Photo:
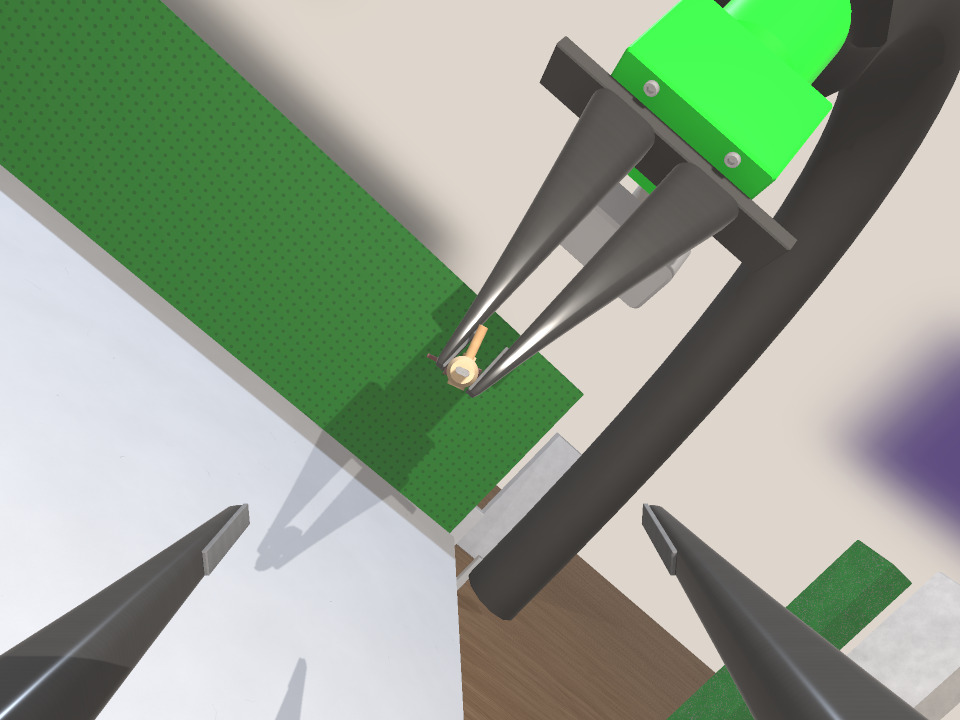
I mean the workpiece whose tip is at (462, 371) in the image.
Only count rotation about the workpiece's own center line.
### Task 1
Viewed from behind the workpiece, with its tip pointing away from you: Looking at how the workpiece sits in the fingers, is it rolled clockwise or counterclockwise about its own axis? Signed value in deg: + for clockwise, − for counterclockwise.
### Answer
+17.2
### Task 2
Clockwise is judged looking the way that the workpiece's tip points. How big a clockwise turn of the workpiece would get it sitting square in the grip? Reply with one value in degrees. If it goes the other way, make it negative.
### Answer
-17.2
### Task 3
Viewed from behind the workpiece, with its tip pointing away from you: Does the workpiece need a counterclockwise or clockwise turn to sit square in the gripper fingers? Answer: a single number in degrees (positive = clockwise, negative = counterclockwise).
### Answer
-17.2
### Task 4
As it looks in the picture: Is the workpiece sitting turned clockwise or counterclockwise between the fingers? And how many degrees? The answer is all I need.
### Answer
Counterclockwise, 17.2 degrees
